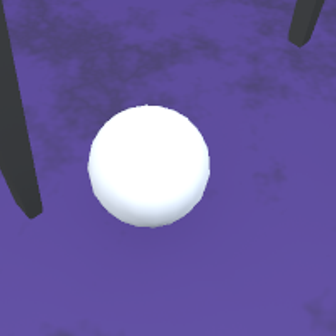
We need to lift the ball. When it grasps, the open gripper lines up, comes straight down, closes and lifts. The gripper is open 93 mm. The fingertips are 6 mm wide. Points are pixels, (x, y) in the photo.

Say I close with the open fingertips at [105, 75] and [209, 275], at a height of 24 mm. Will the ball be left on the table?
No.
